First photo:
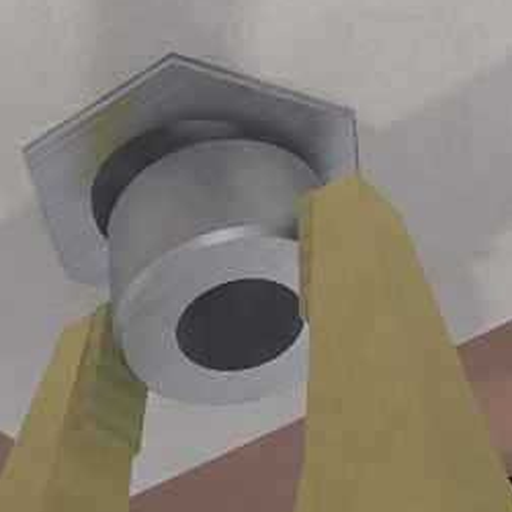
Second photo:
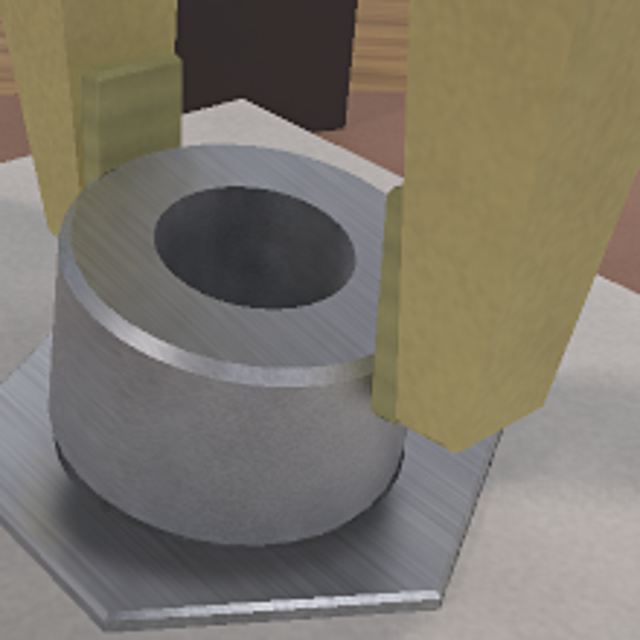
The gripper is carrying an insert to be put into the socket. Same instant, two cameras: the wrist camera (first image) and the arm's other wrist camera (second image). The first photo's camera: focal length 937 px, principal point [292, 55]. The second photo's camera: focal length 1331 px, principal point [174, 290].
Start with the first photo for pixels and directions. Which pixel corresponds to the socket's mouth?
[203, 205]

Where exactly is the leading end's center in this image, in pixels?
[220, 229]

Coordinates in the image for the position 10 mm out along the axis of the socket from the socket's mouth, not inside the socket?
[201, 268]

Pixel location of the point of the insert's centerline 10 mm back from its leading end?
[233, 290]

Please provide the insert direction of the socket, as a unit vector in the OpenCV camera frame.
[-0.06, -0.59, 0.81]

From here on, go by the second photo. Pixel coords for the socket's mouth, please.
[228, 430]

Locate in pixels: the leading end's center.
[226, 407]

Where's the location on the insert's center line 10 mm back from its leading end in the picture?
[244, 303]

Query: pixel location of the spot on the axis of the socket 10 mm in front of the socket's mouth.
[235, 320]

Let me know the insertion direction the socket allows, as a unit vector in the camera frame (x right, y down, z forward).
[-0.03, 0.87, 0.50]

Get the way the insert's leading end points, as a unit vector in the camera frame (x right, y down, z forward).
[-0.10, 0.78, 0.62]

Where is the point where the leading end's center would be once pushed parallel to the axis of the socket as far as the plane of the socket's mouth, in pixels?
[223, 446]

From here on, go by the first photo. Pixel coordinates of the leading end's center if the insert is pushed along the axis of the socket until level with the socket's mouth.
[221, 207]

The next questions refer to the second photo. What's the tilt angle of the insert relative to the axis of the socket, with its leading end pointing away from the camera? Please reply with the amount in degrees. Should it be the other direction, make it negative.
8

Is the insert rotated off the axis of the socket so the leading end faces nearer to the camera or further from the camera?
further

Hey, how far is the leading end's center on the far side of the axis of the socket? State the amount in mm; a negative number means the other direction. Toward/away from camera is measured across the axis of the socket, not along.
-2

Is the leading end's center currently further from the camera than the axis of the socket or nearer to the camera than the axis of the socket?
nearer

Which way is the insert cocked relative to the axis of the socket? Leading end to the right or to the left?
left

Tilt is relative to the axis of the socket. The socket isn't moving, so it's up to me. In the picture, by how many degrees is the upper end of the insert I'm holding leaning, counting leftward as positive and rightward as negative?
-5°
